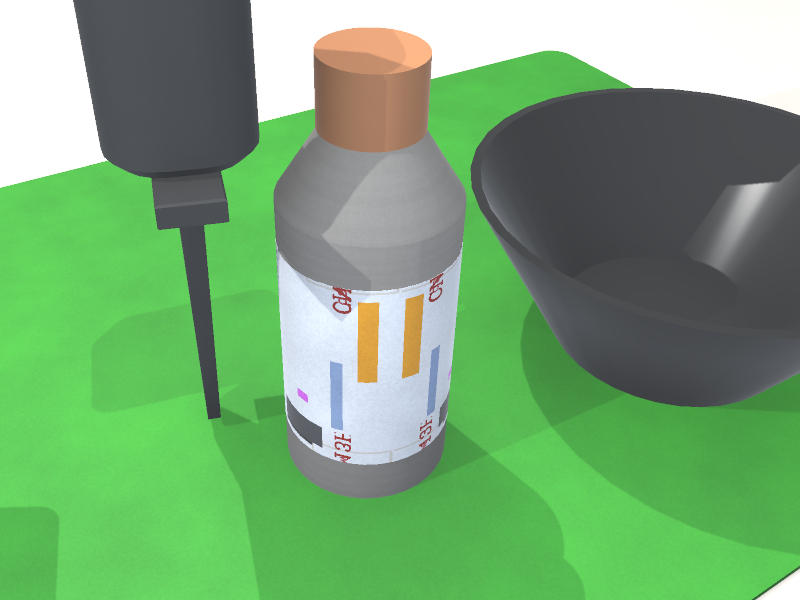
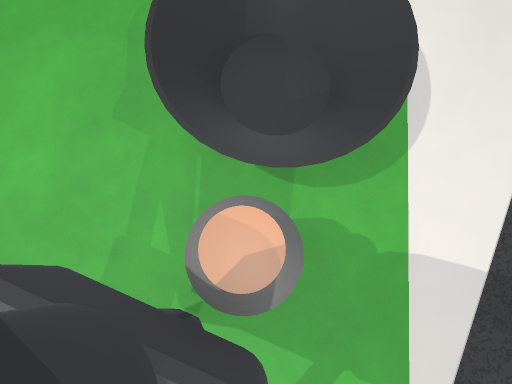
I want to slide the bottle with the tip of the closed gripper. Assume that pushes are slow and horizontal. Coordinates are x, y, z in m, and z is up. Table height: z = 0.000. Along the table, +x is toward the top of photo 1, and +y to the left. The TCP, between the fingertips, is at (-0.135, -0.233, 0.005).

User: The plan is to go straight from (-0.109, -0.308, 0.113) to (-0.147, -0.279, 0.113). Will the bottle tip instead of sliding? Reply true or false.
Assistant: true
